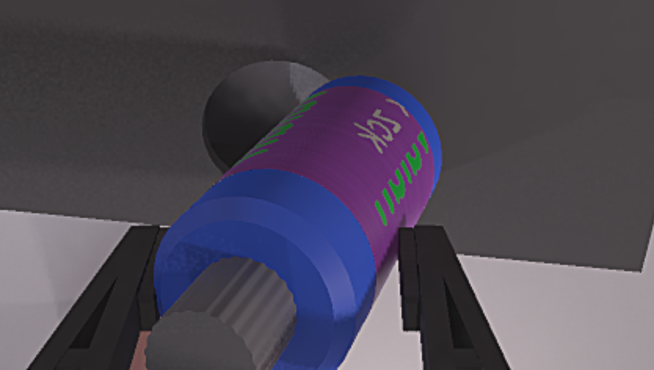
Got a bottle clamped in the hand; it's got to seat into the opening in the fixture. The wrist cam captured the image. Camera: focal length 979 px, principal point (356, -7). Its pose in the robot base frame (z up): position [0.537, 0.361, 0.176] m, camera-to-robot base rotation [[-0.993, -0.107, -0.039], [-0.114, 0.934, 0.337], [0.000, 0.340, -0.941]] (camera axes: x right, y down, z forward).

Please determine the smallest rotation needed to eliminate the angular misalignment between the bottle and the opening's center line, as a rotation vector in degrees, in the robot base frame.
[-5, -17, 0]

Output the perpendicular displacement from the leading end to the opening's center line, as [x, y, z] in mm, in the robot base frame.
[15.4, 4.2, 0.0]

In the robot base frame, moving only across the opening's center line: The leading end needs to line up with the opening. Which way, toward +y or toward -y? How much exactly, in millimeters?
4.2 mm +y

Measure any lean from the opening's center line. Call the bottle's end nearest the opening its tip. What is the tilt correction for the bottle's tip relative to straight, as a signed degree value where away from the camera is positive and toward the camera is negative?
-6.1°

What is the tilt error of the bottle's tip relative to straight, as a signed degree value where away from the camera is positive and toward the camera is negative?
+6.1°

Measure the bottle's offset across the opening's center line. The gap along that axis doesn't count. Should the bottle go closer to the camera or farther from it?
Farther

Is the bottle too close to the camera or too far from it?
Too close

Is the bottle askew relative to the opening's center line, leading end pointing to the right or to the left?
Right

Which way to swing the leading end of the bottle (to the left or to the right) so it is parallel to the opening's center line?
Left

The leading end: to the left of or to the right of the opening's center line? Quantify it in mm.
15.5 mm right

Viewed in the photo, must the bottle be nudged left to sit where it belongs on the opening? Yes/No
Yes

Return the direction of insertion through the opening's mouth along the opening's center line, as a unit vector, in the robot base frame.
[0.00, 0.00, -1.00]
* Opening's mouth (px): (277, 129)
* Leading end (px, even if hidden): (368, 146)
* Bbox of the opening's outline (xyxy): [202, 60, 352, 195]
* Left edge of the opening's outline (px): (201, 124)
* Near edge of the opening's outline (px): (280, 60)
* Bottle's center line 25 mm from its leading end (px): (320, 209)
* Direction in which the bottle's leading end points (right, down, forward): [0.28, -0.21, 0.94]
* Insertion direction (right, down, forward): [0.00, -0.34, 0.94]

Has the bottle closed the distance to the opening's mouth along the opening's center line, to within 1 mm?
No
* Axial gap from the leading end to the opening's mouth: 10.3 mm
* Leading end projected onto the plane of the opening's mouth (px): (367, 117)
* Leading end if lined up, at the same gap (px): (272, 159)
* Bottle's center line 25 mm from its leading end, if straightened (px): (370, 232)
